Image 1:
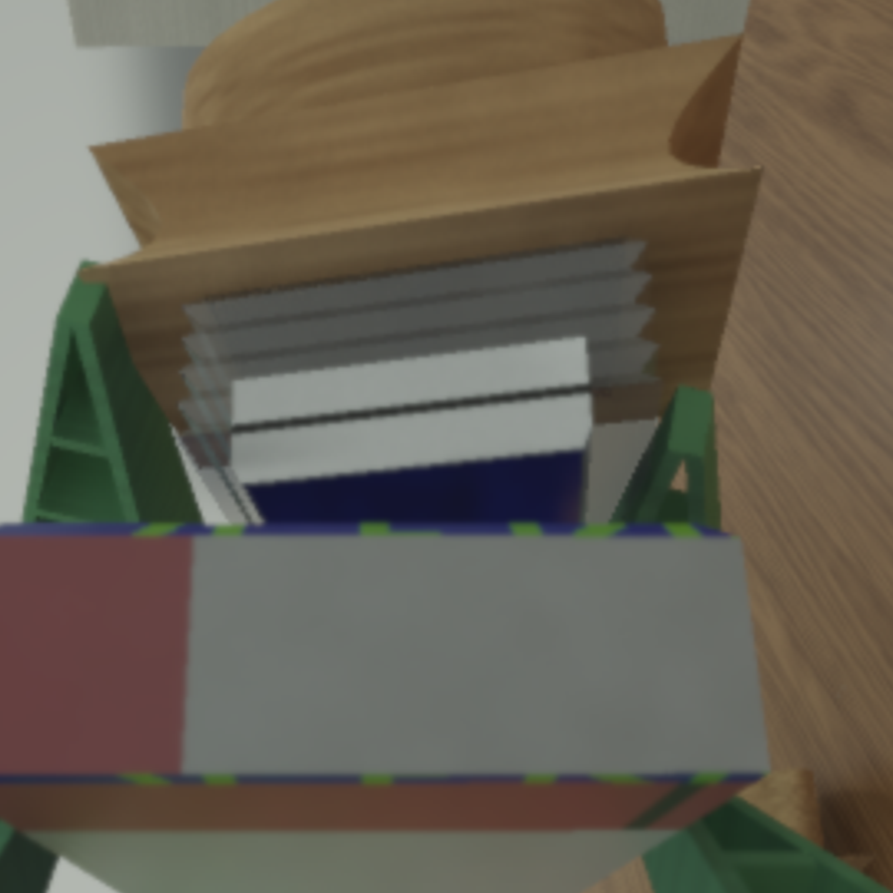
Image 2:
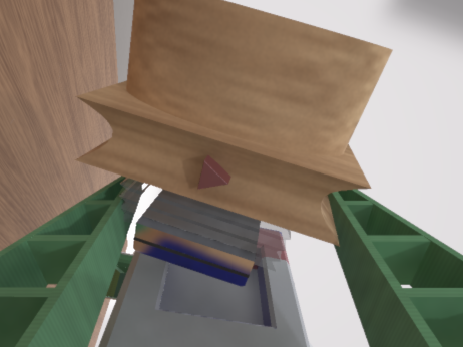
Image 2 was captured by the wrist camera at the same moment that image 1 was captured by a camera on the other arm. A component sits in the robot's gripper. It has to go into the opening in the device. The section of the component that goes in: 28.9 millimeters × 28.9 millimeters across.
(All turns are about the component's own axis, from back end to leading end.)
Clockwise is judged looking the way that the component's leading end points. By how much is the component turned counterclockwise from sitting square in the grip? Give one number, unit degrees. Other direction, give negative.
-11
